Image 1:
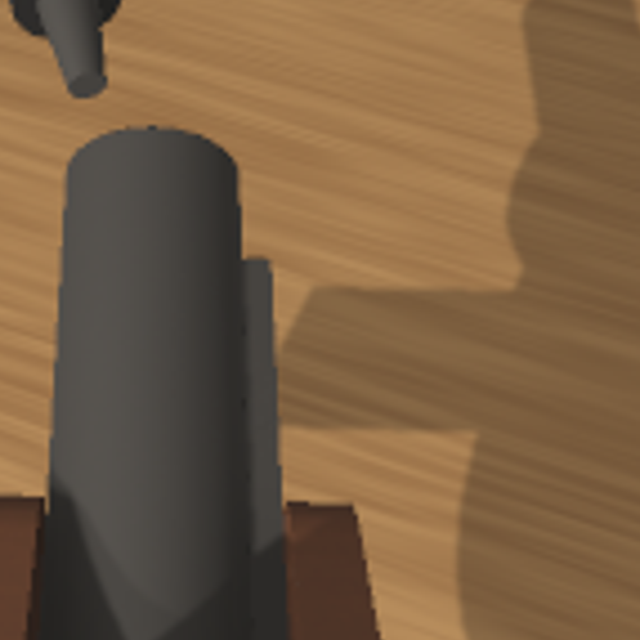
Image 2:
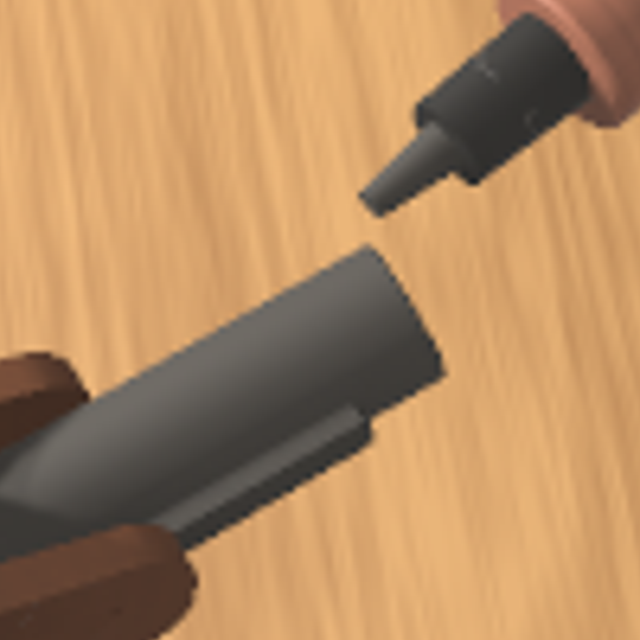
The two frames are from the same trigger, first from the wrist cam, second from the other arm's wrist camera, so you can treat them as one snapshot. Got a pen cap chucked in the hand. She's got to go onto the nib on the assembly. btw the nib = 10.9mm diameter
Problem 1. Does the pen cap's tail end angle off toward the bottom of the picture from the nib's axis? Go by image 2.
no

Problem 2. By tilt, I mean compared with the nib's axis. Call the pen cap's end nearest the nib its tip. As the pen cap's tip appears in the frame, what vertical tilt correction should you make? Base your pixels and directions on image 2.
Tip tilted up

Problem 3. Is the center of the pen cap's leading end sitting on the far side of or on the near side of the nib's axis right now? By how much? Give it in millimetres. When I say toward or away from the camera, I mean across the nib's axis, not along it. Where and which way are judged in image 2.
far side, 7 mm

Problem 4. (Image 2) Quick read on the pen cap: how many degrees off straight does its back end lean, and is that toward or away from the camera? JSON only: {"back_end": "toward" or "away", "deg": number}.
{"back_end": "away", "deg": 9}

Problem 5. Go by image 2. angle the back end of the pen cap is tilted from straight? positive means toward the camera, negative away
-9°
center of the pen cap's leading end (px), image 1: [152, 174]
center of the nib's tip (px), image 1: [87, 85]
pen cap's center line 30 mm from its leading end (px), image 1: [147, 516]
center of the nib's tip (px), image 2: [369, 205]
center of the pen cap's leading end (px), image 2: [408, 309]
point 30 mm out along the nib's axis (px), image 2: [121, 402]
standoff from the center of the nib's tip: 2 mm
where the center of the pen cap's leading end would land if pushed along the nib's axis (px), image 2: [421, 298]
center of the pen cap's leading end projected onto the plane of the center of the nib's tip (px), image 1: [148, 158]
